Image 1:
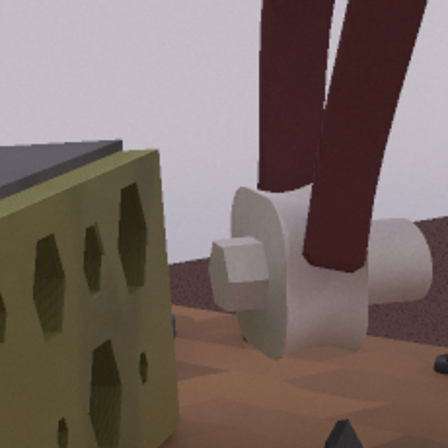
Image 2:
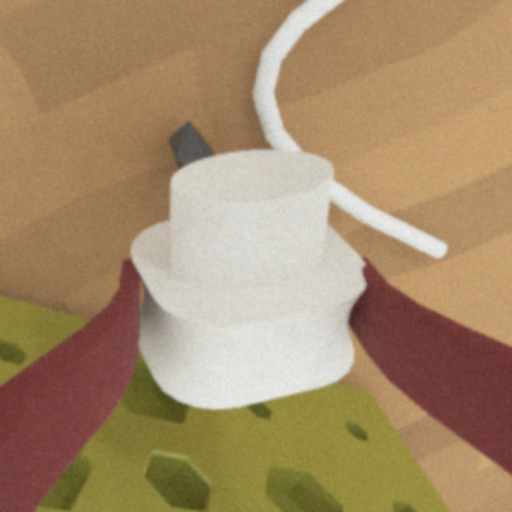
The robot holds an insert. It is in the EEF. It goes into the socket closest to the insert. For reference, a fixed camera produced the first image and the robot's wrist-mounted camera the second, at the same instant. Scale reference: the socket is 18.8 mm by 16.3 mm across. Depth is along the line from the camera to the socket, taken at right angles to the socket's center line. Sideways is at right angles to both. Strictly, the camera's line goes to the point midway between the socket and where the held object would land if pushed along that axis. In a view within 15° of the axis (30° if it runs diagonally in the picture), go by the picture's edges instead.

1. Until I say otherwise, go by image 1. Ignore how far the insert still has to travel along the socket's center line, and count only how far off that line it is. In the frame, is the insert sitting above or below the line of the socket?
Below
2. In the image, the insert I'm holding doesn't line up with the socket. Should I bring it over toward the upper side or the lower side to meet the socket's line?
upper
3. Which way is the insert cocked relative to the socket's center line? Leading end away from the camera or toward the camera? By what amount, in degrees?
Toward, 28°
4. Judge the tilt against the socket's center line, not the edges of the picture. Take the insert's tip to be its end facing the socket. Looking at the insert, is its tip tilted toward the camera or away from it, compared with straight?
toward
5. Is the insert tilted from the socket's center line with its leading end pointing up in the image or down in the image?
Down
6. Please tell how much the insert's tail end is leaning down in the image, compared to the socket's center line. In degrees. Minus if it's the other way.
-2
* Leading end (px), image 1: (218, 275)
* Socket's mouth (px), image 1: (94, 261)
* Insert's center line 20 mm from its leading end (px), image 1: (297, 268)
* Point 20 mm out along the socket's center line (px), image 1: (174, 257)
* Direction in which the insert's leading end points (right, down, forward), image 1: [-0.96, 0.09, -0.26]
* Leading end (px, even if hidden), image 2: (238, 372)
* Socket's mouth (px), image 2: (179, 480)
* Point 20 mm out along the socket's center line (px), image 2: (221, 420)
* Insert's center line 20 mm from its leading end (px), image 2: (243, 299)
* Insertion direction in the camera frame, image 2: [-0.46, 0.76, 0.46]
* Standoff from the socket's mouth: 30.5 mm
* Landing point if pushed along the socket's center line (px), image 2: (174, 464)
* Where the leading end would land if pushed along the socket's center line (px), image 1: (96, 280)
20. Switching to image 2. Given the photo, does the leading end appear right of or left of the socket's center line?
Left
